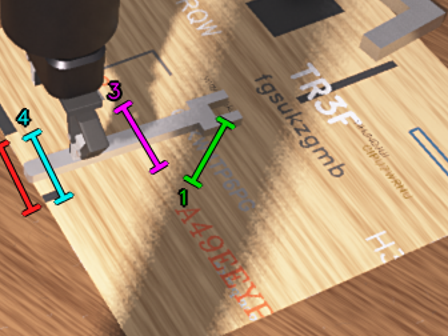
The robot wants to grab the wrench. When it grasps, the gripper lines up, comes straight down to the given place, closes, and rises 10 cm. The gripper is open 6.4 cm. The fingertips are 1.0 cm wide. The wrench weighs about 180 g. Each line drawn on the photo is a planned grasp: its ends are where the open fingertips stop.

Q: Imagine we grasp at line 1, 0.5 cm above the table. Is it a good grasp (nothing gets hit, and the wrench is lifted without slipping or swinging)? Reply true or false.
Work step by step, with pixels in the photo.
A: Open fingertips: [192, 181] and [225, 122]
Way in: a finger hits the wrench at [220, 117].
Answer: false
